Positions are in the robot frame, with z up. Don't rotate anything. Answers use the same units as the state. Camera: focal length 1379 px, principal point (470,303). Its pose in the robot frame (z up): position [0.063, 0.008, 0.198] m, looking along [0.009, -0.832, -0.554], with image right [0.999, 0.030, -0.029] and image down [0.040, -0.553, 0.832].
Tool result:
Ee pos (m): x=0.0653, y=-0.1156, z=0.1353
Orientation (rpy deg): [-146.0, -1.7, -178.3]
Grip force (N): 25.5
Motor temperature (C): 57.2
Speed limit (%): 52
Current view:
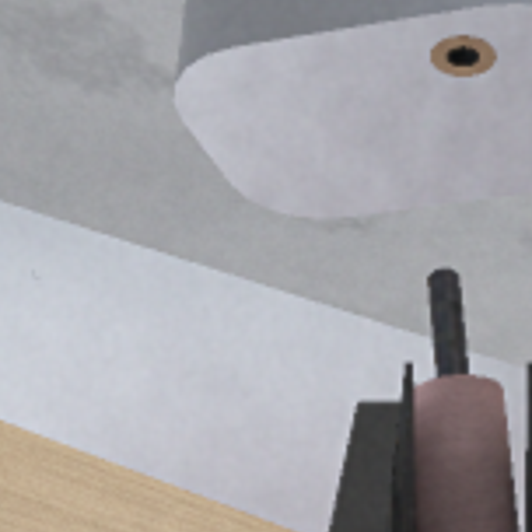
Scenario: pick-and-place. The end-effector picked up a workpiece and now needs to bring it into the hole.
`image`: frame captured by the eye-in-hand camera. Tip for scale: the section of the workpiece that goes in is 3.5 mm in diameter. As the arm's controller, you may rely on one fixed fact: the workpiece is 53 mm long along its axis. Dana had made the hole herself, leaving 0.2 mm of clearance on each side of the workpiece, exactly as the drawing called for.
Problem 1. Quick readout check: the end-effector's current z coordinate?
0.1353
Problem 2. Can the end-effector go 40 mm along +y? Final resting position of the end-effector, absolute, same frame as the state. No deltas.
x=0.0653, y=-0.0756, z=0.1353
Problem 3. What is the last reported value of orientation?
[-146.0, -1.7, -178.3]
